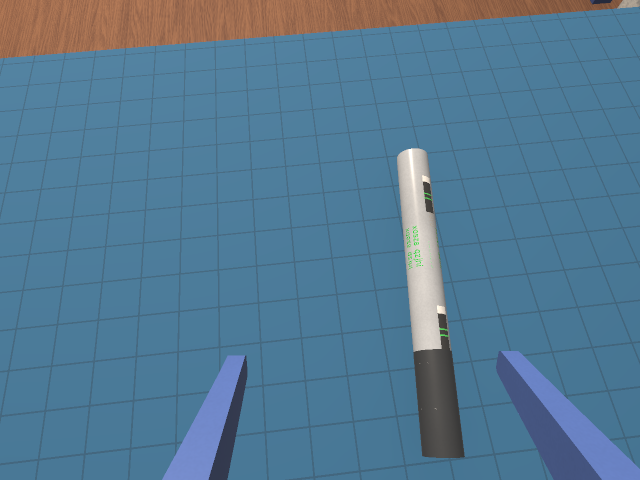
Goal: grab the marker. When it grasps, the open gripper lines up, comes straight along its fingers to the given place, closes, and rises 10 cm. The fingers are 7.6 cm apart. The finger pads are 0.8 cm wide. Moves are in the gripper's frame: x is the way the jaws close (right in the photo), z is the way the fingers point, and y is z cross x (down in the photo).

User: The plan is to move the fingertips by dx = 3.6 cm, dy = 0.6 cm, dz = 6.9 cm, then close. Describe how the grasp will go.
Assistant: It's held firmly, and lifts cleanly.
